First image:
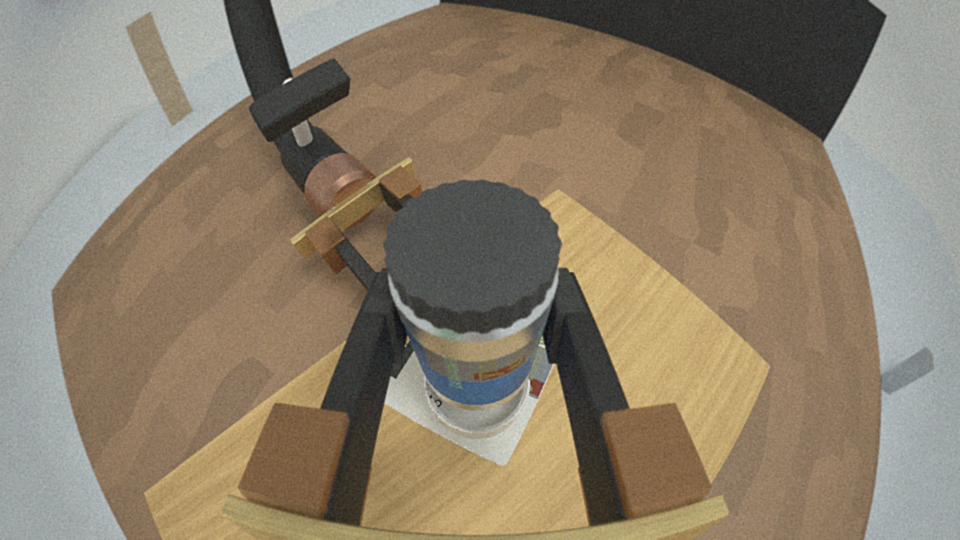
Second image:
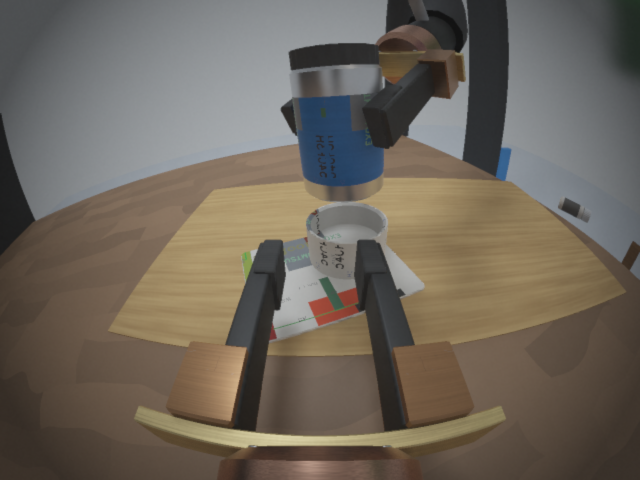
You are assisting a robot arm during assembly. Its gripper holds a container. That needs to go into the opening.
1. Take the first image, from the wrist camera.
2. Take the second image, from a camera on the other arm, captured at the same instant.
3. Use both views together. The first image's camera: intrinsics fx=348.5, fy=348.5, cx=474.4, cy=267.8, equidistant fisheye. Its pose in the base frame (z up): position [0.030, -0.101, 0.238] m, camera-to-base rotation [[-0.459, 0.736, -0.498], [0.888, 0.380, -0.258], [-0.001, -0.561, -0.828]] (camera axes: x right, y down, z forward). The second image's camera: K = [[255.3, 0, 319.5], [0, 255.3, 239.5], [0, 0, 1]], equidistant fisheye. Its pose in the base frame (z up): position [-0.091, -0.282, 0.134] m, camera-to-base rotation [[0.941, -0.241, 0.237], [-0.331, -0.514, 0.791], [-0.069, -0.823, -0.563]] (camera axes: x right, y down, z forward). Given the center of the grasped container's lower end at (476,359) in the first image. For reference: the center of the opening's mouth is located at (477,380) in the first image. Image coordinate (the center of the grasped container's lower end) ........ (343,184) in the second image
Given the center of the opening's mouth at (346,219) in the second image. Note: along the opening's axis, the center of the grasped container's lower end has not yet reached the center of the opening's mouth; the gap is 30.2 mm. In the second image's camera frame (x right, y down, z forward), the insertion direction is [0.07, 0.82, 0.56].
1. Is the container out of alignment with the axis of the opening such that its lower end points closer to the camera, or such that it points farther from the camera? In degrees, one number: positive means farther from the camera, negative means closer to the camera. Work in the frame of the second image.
4

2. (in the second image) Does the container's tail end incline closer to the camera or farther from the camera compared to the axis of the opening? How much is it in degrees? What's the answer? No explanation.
4° closer

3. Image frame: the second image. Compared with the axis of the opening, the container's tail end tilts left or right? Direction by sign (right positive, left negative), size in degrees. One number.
-1

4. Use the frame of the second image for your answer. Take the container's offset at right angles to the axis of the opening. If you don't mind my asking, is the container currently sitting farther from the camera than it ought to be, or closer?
closer
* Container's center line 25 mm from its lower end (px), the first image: (476,338)
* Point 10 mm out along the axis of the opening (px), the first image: (477,375)
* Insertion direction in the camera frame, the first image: [0.00, 0.56, 0.83]
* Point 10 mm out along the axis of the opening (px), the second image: (346,208)
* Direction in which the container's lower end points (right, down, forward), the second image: [0.10, 0.79, 0.61]
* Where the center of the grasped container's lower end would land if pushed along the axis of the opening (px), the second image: (344,221)
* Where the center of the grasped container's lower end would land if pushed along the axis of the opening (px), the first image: (476,376)

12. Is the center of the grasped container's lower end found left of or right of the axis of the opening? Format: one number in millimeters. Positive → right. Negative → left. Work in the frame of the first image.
-0.3

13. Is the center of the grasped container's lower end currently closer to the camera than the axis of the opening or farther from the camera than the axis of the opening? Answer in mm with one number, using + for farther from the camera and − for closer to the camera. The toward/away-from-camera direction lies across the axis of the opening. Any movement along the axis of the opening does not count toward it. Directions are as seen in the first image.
2.8
